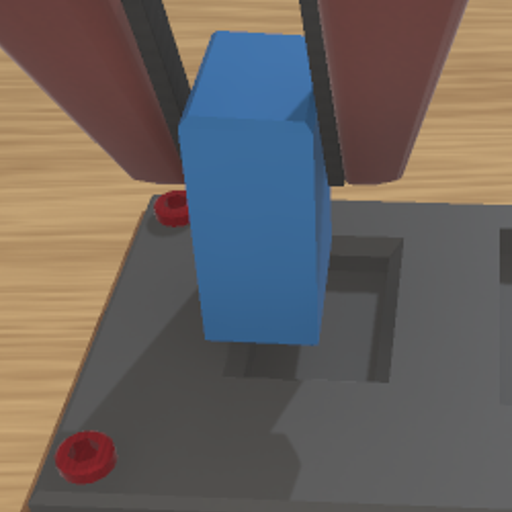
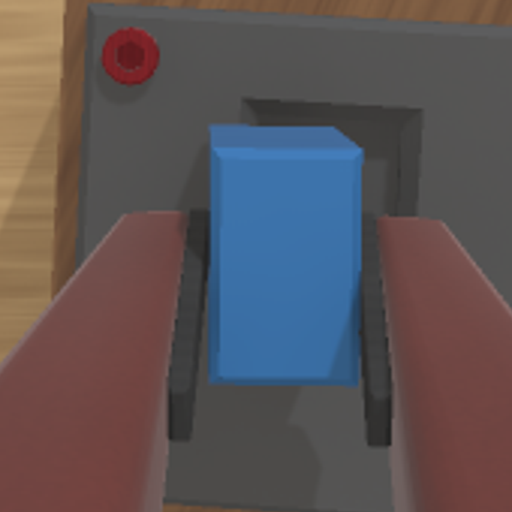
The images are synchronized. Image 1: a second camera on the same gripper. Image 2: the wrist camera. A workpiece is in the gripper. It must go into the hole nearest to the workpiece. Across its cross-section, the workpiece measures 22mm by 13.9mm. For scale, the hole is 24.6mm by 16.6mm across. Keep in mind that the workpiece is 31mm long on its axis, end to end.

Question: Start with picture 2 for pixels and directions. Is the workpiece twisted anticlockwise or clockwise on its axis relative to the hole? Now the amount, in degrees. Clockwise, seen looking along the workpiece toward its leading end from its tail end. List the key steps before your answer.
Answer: Across its leading end, its midline runs from (216, 221) to (323, 223)
Matched to the hole, that would run from (216, 219) to (323, 225)
So it's rolled about 2° anticlockwise
=> 2 deg anticlockwise
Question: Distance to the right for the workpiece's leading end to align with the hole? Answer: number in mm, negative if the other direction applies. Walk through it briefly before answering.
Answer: Leading end at (269, 222), hole at (324, 228)
Gap along the axis ≈ 1.0 mm
Pushed straight in, it lands at (270, 220)
Its miss has a component of 54.5 px to the left
Scale that way ≈ 8.84 px/mm
Offset = 54.5 / 8.84 = 6.2 mm
=> 6.2
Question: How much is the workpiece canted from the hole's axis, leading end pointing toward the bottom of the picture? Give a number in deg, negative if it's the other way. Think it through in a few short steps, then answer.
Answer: Leading end at (269, 222)
30 mm back along its center line: (285, 267)
If it were straight, that would be at (266, 281)
The difference has a component of 14.6 px toward the top of the picture
At about 10.68 px/mm, that's 14.6 / 10.68 = 1.4 mm
Its tail end leans asin(1.4 / 30) = 3° that way, so its leading end points toward the bottom of the picture
=> 3
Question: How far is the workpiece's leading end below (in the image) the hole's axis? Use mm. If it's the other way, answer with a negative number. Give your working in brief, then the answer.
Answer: Leading end at (269, 222), hole at (324, 228)
Gap along the axis ≈ 1.0 mm
Pushed straight in, it lands at (270, 220)
Its miss has a component of 6.9 px toward the top of the picture
Scale that way ≈ 8.72 px/mm
Offset = 6.9 / 8.72 = 0.8 mm
=> -0.8
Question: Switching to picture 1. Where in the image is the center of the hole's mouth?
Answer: (319, 302)
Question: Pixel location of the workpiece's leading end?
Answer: (272, 293)
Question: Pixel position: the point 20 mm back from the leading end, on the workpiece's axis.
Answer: (264, 160)
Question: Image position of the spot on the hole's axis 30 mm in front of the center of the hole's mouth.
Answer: (298, 98)
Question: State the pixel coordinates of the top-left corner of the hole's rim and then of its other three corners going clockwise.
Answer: (271, 242), (388, 245), (374, 370), (240, 366)
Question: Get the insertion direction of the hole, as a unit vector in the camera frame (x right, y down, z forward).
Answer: [0.00, 0.69, 0.73]
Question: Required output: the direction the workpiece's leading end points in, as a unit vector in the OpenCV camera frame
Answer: [-0.06, 0.72, 0.69]
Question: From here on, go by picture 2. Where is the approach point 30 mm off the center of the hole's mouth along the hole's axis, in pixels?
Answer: (333, 288)
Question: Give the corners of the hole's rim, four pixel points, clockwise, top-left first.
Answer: (257, 116), (404, 125), (391, 340), (245, 330)
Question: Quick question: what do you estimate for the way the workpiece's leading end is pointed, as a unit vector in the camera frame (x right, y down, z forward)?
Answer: [0.01, -0.02, 1.00]
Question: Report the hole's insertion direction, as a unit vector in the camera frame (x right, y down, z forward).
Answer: [0.07, -0.07, 1.00]
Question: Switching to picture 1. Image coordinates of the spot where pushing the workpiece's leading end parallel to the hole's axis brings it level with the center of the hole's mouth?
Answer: (273, 298)
